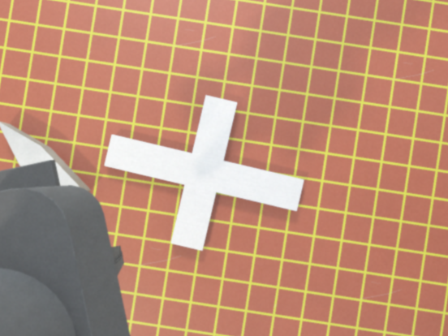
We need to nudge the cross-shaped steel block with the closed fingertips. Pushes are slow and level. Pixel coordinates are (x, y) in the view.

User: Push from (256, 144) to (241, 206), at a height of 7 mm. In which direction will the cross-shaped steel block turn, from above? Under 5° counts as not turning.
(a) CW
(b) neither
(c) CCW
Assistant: a
